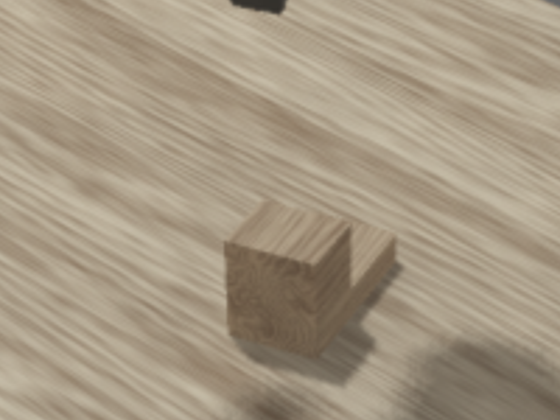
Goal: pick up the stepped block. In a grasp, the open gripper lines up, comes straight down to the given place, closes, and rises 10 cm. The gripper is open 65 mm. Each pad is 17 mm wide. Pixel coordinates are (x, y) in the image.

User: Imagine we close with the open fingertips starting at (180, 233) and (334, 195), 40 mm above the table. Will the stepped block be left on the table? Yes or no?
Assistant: Yes
